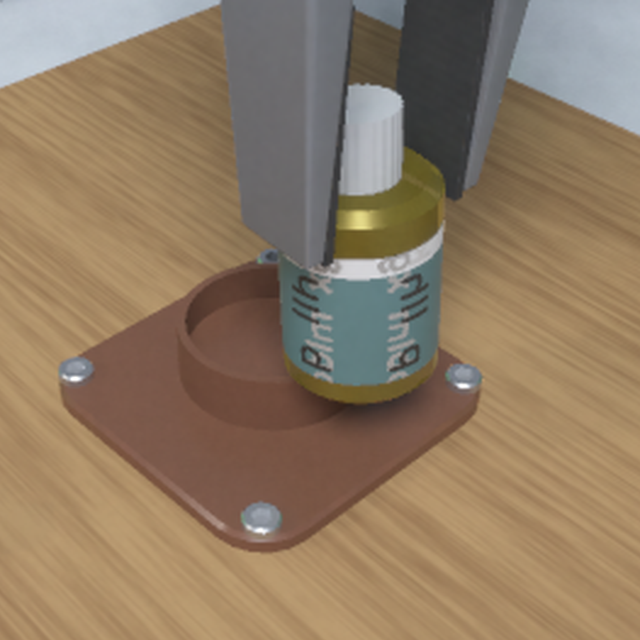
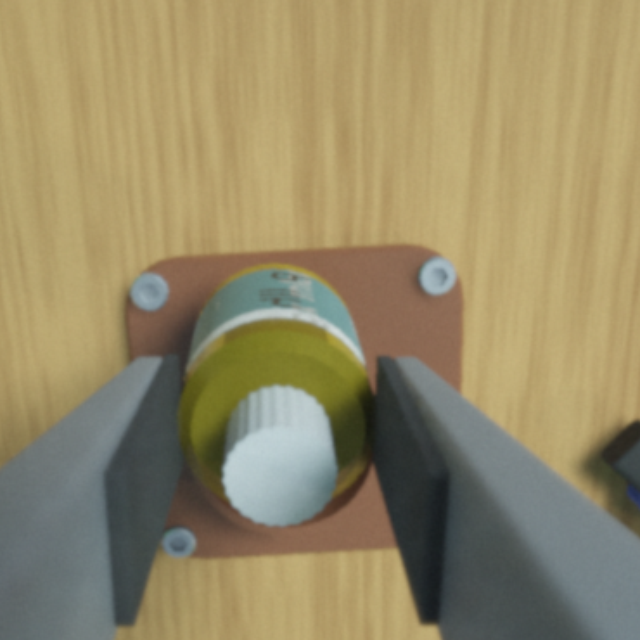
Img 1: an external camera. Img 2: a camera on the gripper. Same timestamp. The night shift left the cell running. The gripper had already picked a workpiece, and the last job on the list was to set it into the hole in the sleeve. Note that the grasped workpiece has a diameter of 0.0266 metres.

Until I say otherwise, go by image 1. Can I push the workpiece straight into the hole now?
No. Swing the workpiece's rear end 4° right and 3° closer to the camera, pivoting on its leading end. Move the workpiece 16.1 mm left and 14.0 mm farther from the camera. Then slide it straight in.

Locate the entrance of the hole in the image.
(272, 319)

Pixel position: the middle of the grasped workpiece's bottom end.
(360, 362)

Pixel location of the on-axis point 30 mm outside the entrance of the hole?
(274, 180)

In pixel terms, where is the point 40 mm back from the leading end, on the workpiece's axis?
(358, 157)

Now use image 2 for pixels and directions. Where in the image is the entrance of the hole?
(286, 448)

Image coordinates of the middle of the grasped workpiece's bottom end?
(274, 338)

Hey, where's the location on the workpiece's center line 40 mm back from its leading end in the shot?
(278, 443)

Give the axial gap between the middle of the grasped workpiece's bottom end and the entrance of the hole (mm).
2.3 mm

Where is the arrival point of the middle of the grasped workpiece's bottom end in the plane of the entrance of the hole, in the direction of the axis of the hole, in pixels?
(274, 334)

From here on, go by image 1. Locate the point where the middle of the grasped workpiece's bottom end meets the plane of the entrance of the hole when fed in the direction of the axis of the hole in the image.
(359, 372)

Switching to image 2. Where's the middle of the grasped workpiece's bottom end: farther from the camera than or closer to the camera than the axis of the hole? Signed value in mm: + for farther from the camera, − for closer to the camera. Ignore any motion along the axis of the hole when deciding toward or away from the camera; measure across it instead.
-21.3

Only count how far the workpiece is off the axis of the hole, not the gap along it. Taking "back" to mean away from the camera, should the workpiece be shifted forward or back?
back
